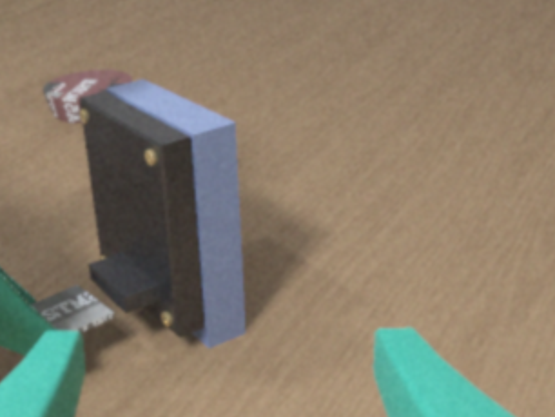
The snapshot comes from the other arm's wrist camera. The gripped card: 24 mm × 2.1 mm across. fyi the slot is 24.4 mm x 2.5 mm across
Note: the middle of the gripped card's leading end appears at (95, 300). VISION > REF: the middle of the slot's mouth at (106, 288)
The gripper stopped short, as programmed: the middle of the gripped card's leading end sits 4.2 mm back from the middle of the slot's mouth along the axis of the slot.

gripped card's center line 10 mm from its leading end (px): (71, 310)
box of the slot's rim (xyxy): [91, 271, 122, 306]
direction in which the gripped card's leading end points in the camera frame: [0.81, -0.34, 0.48]
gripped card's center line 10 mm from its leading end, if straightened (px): (69, 309)

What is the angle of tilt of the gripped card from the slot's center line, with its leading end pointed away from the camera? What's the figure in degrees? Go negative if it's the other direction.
6

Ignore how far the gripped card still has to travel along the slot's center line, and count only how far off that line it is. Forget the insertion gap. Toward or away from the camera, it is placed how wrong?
Too far away from the camera

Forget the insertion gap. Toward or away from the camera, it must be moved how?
Toward the camera
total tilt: 7°
